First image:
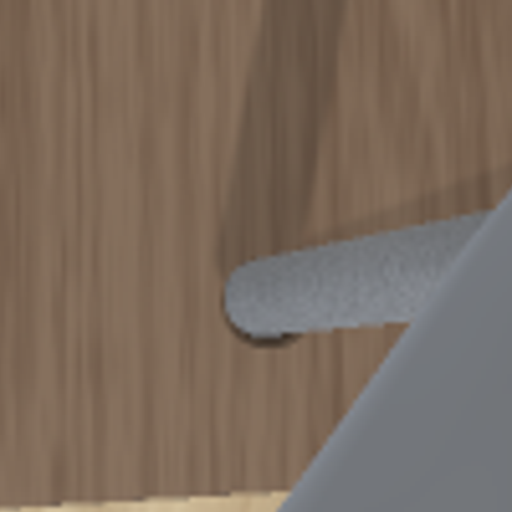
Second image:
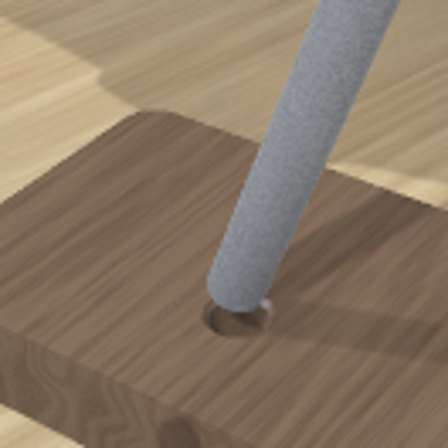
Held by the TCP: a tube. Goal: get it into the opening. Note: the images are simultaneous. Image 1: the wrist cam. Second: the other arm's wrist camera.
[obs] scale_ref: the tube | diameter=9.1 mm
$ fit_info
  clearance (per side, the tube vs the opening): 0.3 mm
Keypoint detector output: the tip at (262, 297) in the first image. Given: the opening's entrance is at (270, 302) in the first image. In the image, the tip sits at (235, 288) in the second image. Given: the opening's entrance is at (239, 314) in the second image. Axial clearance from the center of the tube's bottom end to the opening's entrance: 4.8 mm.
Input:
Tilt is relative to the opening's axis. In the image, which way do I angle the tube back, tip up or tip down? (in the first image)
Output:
Tip down
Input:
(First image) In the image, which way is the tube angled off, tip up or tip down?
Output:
Tip up
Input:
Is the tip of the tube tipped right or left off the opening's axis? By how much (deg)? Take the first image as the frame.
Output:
left, 21°
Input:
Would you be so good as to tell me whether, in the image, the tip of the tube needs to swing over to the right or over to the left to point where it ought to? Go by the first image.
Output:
It needs to swing 21° over to the right.
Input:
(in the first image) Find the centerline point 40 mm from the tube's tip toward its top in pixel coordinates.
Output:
(394, 277)
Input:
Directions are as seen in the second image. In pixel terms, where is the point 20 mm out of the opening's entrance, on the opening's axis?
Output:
(239, 206)
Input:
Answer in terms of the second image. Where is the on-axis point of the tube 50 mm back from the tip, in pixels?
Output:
(336, 53)
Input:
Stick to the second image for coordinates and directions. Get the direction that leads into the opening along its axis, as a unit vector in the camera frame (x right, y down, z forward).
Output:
[0.01, 0.78, 0.62]
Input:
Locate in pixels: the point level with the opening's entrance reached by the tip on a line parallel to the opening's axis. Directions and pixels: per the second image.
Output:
(235, 313)
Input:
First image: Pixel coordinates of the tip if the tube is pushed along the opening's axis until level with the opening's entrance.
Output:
(264, 301)
